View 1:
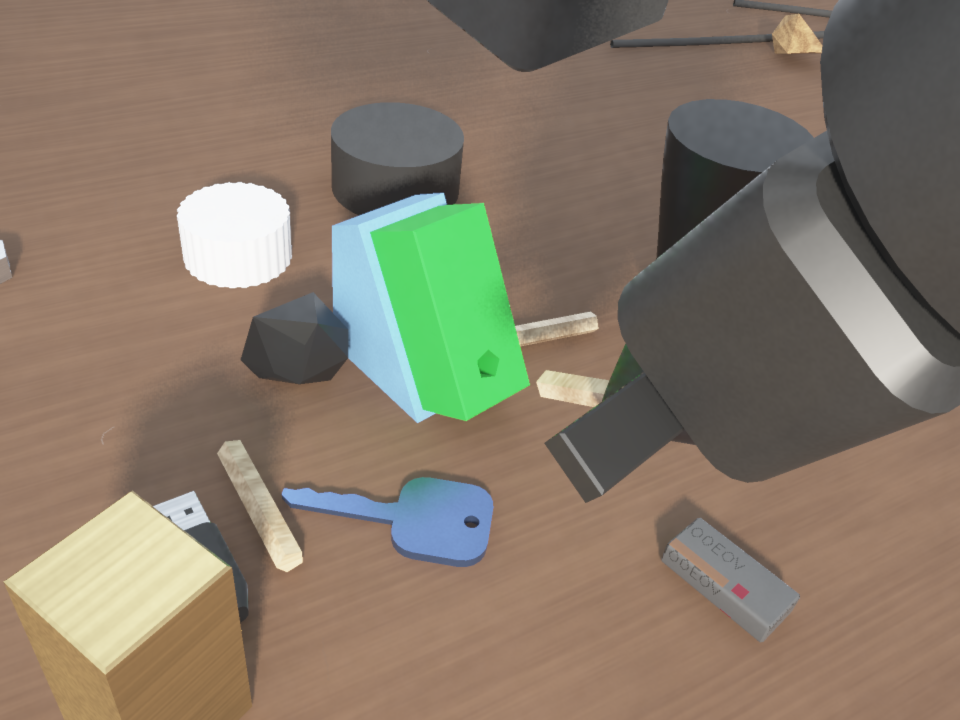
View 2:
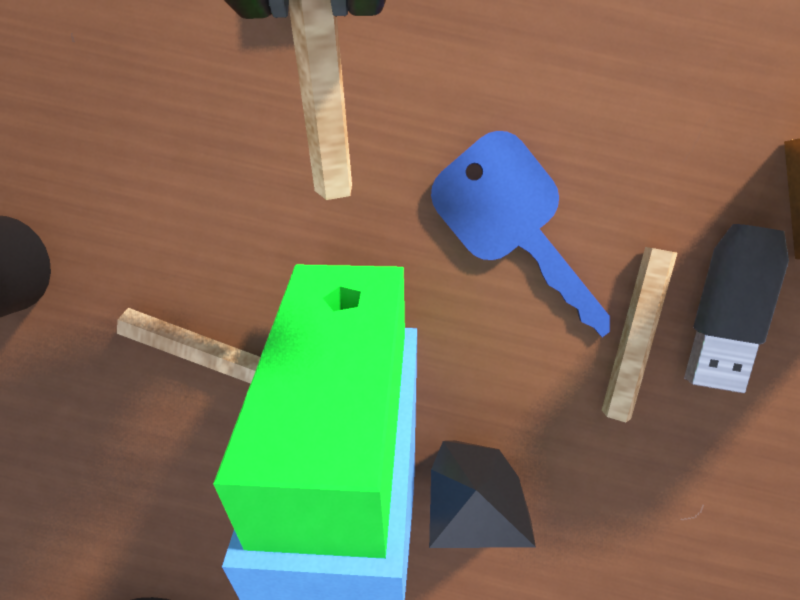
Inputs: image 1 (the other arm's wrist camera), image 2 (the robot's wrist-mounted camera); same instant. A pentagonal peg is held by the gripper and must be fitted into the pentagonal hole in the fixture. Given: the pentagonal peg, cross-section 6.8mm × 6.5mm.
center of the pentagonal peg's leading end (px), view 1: x=546, y=384
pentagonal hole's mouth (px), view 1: x=488, y=364
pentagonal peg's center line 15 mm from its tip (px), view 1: x=588, y=391
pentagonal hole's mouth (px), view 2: x=342, y=298
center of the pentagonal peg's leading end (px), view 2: x=334, y=190
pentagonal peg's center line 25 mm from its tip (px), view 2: x=317, y=36
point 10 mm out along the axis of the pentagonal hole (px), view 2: x=338, y=257
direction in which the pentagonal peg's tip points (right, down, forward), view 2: [0.02, 0.77, 0.64]
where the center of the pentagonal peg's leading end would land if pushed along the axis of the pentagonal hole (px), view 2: x=346, y=290
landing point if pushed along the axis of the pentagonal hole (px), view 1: x=489, y=373
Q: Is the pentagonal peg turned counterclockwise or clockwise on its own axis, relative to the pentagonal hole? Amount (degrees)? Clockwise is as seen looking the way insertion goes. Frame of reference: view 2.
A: counterclockwise, 3.7°
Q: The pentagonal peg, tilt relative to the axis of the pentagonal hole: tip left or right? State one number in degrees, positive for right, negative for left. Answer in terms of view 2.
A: 0.0
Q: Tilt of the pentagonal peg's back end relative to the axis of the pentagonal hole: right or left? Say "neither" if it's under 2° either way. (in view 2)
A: neither
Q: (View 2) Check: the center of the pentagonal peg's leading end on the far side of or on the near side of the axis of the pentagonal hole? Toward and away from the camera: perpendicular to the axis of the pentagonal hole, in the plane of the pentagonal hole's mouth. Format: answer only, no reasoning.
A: far side
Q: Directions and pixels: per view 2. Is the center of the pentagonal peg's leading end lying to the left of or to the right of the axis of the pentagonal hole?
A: right
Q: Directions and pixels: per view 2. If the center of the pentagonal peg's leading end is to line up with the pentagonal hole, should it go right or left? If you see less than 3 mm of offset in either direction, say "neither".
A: neither
